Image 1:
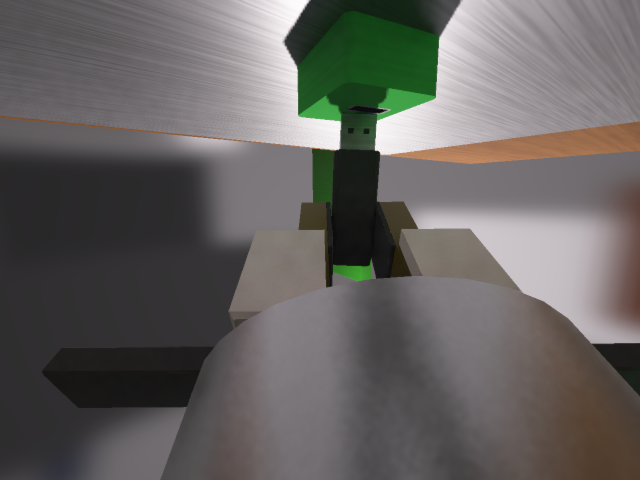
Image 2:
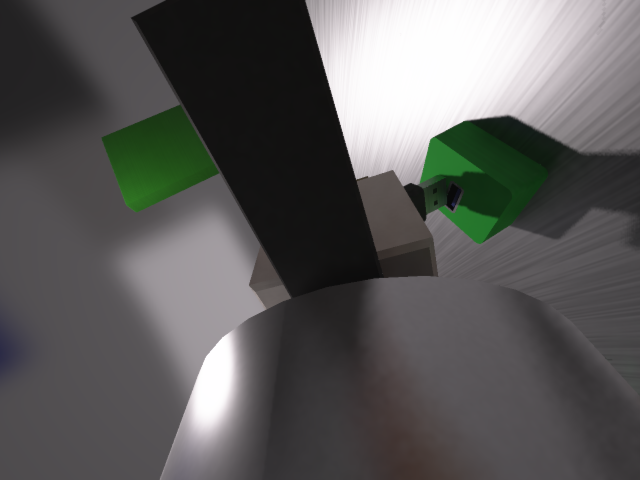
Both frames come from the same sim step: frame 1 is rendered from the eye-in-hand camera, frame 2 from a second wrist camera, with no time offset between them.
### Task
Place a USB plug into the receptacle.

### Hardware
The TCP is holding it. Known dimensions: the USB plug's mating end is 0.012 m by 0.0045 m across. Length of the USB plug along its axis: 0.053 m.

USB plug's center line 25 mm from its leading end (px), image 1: [354, 188]
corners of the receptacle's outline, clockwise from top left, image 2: [452, 182], [462, 190], [453, 211], [444, 203]

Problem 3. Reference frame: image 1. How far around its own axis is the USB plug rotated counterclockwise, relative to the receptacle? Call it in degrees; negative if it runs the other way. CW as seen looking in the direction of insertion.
25
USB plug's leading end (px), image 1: [358, 114]

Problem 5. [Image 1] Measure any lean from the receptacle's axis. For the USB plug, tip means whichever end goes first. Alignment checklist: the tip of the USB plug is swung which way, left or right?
right

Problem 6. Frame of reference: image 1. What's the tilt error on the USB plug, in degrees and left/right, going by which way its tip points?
3° right

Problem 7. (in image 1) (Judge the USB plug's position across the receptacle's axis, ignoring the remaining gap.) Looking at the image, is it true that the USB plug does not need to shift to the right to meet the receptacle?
No

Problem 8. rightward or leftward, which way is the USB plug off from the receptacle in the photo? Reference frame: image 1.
leftward
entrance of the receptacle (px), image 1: [368, 109]
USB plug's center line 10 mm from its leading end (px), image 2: [422, 199]
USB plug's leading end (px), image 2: [442, 189]
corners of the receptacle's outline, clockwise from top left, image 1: [348, 109], [356, 105], [388, 109], [379, 113]
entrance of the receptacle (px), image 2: [452, 197]
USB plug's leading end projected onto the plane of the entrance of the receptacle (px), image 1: [358, 113]
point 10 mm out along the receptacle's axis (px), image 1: [367, 141]
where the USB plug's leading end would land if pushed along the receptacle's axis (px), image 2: [443, 188]
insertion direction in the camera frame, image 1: [-0.01, -0.98, -0.18]
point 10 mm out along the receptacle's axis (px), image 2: [432, 209]
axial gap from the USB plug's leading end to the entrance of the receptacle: 0 mm

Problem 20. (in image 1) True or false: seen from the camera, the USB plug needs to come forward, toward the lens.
True

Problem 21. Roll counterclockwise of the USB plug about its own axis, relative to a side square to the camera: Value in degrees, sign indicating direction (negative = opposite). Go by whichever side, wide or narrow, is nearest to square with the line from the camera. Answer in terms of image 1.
-7

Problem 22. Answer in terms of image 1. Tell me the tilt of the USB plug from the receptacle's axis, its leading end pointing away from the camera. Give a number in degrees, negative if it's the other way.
0
